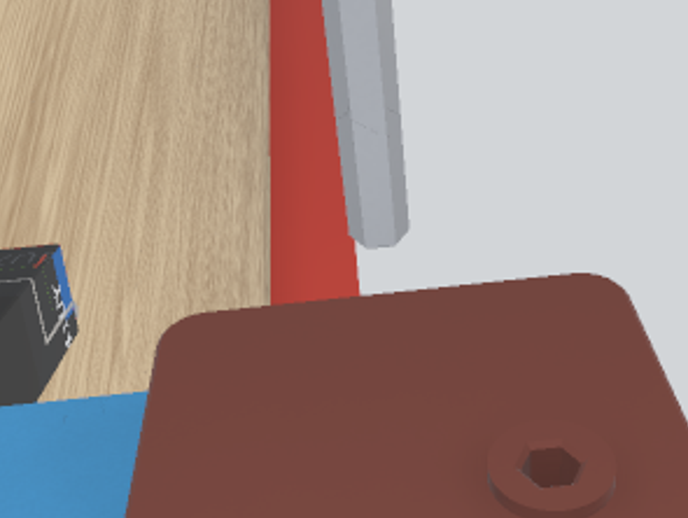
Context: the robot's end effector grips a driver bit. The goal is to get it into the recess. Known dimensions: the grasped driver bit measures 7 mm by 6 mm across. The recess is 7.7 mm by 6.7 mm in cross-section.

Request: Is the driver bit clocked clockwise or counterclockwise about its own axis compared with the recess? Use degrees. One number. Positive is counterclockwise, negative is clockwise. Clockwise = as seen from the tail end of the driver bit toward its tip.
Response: -1
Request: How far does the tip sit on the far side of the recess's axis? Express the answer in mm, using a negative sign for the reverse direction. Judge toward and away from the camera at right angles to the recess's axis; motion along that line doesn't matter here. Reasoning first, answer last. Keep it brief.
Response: Tip at (379, 235), recess at (551, 462)
Gap along the axis ≈ 29.9 mm
Pushed straight in, it lands at (398, 426)
Its miss has a component of 40.7 px to the far side
Scale that way ≈ 5.44 px/mm
Offset = 40.7 / 5.44 = 7.5 mm
Answer: 7.5
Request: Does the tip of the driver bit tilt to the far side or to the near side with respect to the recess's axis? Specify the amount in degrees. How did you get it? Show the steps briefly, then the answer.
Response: If it were straight, the driver bit would be seen about 58° from end-on
It's seen about 58° from end-on
Its tail end leans 58 - 58 = 0°
Answer: 0 deg
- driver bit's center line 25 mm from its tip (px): (359, 27)
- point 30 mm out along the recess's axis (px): (555, 263)
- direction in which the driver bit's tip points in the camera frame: [0.07, 0.82, 0.57]
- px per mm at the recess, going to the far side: 5.8
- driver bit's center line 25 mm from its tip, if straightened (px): (359, 27)
